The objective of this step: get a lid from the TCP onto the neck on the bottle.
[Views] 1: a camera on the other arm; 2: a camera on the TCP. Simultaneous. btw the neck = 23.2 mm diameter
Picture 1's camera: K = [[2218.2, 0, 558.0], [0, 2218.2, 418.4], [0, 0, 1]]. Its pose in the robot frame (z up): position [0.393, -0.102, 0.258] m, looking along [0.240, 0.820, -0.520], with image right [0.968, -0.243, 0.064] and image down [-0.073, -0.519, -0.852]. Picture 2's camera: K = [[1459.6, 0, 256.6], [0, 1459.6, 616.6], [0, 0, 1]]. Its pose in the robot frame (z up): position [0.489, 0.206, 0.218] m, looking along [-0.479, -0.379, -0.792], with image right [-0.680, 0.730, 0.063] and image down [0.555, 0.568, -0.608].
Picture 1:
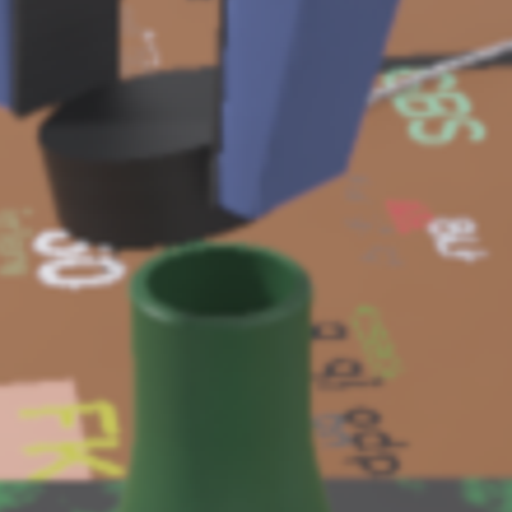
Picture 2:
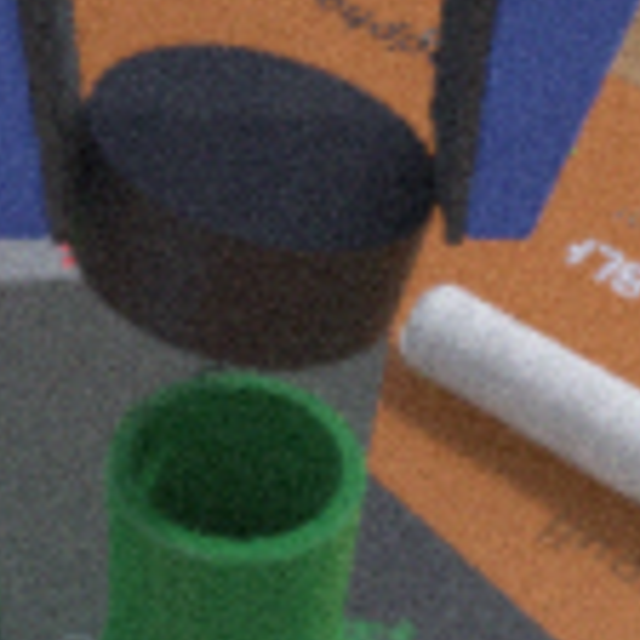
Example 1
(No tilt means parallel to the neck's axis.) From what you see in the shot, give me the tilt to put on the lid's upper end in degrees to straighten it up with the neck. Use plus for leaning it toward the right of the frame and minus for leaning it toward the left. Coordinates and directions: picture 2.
-10°

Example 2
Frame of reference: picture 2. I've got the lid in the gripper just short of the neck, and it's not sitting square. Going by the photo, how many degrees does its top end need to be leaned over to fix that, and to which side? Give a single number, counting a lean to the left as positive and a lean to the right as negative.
10°

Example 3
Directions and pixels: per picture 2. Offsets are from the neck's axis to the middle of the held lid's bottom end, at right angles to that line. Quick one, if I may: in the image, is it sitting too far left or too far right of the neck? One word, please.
left

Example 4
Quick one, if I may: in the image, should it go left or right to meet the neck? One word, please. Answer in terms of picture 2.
right

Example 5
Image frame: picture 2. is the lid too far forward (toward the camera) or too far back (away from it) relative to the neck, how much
too far back, 8.7 mm

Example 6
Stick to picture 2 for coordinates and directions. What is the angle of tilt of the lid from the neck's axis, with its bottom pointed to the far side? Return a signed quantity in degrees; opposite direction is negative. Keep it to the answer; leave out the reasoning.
-4

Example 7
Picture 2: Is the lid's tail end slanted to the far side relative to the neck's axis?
Yes
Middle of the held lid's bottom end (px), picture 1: (177, 200)
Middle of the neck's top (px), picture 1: (221, 281)
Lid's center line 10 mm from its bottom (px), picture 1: (160, 122)
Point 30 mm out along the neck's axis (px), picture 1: (217, 59)
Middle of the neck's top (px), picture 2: (236, 460)
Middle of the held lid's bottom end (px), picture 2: (235, 260)
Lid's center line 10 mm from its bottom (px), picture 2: (263, 156)
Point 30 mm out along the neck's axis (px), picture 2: (258, 173)
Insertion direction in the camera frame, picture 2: [-0.06, 0.61, 0.79]
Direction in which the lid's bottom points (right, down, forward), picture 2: [-0.23, 0.65, 0.73]
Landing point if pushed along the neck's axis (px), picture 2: (227, 390)
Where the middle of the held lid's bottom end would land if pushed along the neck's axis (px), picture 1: (180, 309)
